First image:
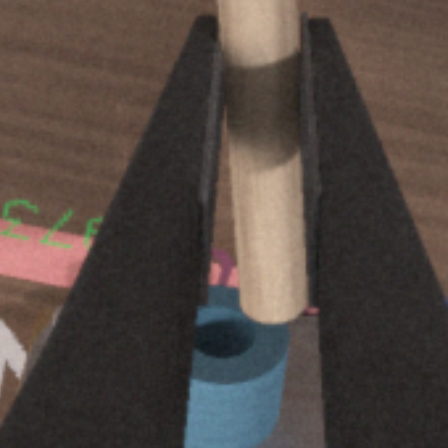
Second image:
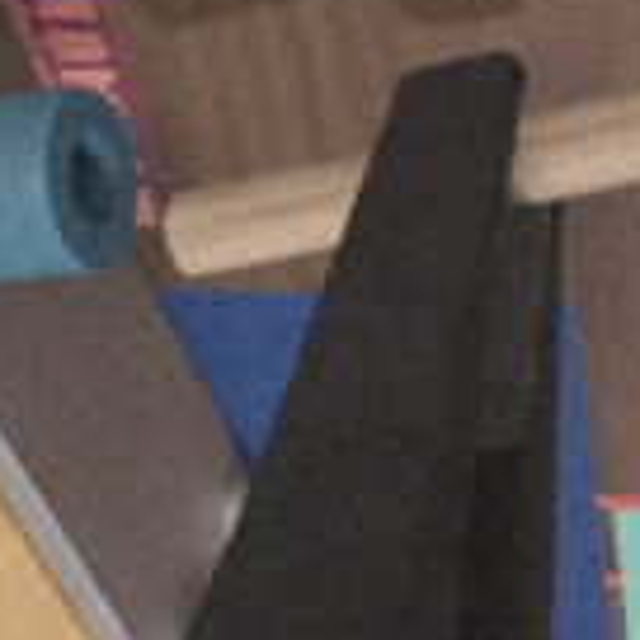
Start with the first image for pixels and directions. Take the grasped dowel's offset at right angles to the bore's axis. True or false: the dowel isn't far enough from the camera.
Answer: True
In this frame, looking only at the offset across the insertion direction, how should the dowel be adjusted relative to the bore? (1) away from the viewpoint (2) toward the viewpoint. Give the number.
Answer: 1
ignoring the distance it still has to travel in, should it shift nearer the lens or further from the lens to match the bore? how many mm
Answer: further from the lens, 2 mm
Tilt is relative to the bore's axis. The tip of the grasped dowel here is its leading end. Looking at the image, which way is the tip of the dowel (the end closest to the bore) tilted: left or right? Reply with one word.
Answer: right
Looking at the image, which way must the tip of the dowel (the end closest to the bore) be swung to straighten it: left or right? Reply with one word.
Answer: left
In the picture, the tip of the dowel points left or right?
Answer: right
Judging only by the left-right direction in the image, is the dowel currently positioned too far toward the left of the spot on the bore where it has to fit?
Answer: No
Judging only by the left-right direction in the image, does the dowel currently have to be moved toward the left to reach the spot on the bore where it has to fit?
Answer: Yes
